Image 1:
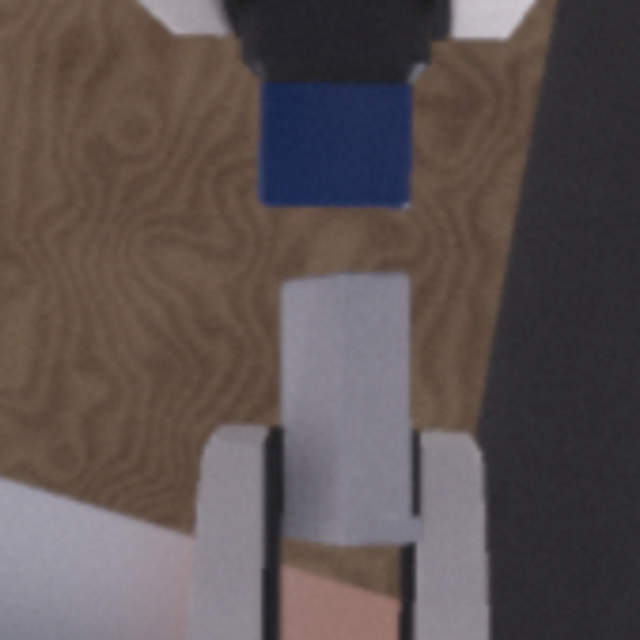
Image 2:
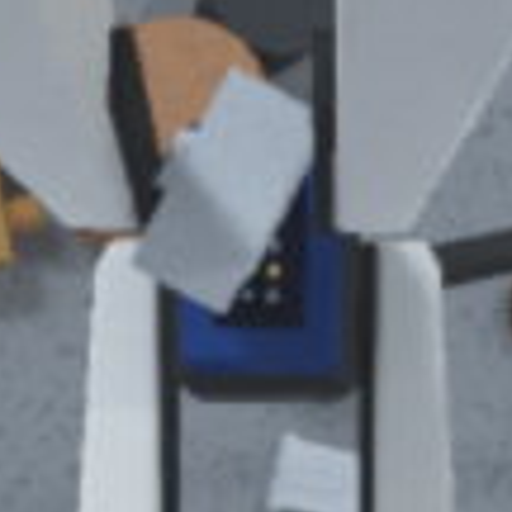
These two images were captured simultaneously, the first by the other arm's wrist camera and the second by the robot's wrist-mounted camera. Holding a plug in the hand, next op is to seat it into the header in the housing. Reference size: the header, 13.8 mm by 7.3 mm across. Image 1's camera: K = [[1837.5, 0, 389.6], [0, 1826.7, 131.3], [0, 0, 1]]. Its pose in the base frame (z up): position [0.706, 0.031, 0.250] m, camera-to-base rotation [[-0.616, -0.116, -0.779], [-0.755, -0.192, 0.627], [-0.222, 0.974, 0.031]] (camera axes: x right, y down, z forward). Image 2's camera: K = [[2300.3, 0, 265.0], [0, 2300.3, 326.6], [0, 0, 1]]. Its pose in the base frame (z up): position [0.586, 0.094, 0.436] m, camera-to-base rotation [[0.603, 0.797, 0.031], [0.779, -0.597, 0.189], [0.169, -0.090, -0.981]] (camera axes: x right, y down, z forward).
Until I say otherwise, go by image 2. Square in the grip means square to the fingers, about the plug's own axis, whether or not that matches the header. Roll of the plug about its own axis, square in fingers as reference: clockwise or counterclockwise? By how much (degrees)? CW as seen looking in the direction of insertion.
27° clockwise
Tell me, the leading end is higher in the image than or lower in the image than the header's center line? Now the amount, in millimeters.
3.5 mm higher
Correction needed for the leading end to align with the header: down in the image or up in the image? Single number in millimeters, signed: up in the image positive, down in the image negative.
-3.5
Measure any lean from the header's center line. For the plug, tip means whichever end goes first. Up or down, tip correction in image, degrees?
Down 11°
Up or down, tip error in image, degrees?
Up 11°
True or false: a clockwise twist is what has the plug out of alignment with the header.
True
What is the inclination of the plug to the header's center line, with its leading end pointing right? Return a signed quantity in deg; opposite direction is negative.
1
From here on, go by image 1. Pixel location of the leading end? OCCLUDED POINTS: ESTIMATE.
(343, 277)
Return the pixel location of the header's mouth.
(338, 198)
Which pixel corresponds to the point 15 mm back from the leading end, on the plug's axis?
(344, 451)
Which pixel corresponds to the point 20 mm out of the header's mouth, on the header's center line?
(335, 430)
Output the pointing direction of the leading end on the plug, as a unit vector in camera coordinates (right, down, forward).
[-0.01, -0.99, 0.15]
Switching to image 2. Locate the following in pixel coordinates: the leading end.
(251, 182)
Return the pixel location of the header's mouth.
(260, 241)
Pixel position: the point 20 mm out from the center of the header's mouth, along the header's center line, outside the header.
(247, 200)
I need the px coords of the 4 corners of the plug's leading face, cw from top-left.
(253, 84), (330, 124), (249, 279), (172, 238)
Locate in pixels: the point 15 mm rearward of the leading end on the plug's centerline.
(235, 187)
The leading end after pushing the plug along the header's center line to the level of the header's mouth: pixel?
(255, 197)
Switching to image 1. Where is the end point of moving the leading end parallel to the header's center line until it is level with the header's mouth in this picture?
(345, 195)
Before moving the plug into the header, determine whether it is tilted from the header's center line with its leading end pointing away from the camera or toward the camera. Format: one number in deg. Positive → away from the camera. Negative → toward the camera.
11
